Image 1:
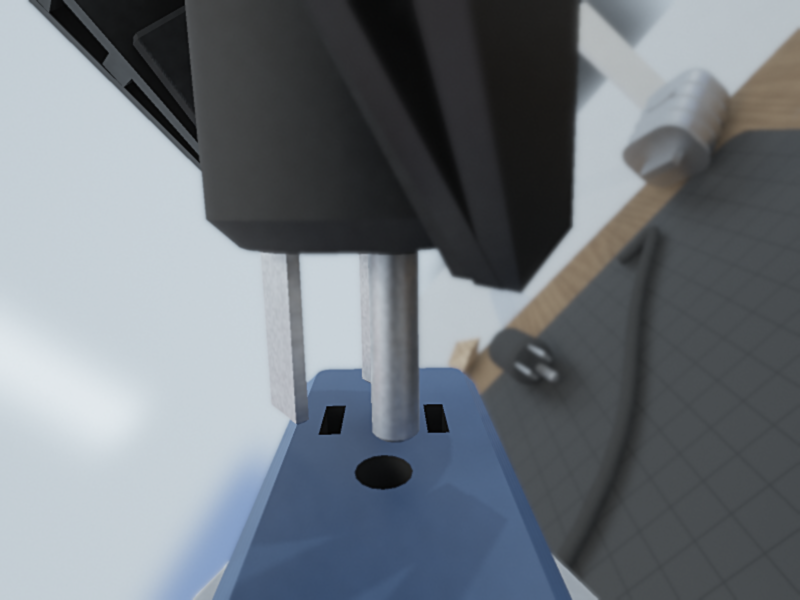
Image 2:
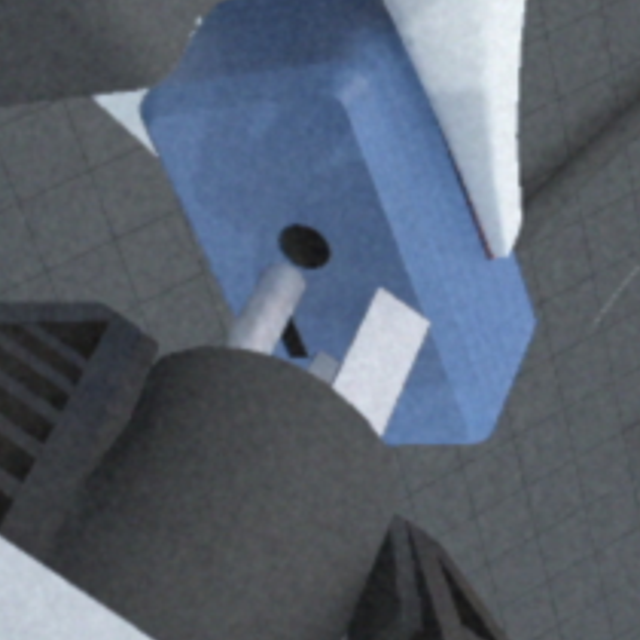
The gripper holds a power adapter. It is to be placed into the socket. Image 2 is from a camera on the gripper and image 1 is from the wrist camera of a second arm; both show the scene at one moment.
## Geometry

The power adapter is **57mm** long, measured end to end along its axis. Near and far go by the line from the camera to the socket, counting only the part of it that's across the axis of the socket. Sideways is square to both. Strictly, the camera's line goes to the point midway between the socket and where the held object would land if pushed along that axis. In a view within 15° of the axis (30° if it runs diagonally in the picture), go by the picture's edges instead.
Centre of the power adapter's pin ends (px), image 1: (362, 414)
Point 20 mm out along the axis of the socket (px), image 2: (251, 418)
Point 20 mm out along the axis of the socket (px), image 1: (381, 265)

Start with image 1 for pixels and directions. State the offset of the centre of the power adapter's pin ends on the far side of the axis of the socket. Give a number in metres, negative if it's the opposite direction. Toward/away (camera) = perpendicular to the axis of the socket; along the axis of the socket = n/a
-0.0001
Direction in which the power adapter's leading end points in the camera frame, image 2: [0.33, -0.70, 0.64]
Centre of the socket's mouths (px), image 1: (384, 440)
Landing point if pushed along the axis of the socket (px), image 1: (363, 441)
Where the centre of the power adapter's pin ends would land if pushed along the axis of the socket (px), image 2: (341, 289)

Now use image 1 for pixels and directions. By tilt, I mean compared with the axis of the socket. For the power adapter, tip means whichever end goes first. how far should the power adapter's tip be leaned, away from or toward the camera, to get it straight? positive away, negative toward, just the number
+2°

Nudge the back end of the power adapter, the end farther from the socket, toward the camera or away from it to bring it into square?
Toward the camera
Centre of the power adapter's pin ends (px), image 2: (330, 309)

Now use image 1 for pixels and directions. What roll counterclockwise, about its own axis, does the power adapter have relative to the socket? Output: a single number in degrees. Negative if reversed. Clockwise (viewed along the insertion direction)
38

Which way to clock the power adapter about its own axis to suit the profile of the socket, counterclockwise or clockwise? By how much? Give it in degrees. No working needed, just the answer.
Clockwise, 38°
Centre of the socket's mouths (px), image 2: (322, 291)
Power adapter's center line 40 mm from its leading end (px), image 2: (182, 608)
